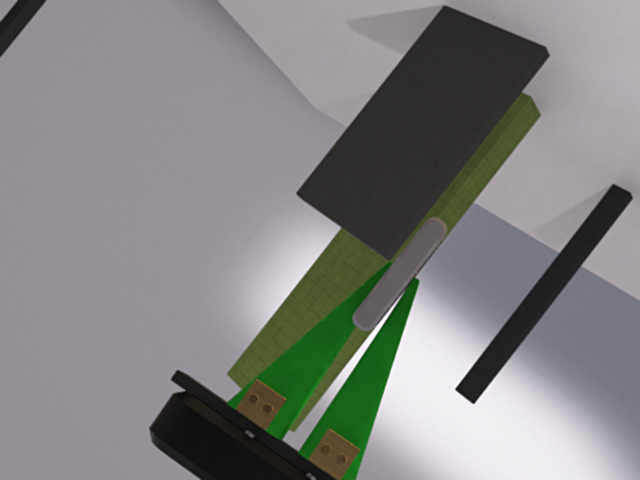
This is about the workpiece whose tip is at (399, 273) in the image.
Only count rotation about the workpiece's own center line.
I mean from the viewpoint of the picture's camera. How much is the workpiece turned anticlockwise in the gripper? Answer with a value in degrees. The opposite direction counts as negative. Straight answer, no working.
-5
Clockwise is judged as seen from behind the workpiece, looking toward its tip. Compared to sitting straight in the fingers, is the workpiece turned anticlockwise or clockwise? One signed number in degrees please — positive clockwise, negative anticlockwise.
-5
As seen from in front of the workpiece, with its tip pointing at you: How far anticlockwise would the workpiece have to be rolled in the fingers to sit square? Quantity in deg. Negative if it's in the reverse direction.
5
